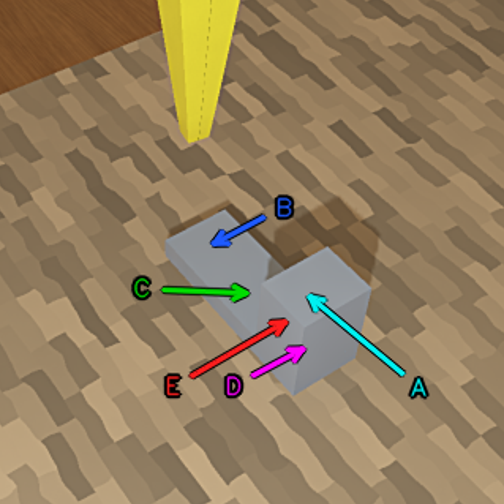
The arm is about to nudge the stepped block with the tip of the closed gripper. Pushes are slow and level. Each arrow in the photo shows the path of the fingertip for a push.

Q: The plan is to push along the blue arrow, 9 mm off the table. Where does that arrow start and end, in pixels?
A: From [263, 217] to [214, 243]

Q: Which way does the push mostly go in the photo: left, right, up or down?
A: left

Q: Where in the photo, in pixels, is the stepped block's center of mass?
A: [282, 305]

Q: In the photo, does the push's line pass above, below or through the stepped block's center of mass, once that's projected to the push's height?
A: Above it

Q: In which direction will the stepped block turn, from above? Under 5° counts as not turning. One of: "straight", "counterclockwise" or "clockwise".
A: counterclockwise
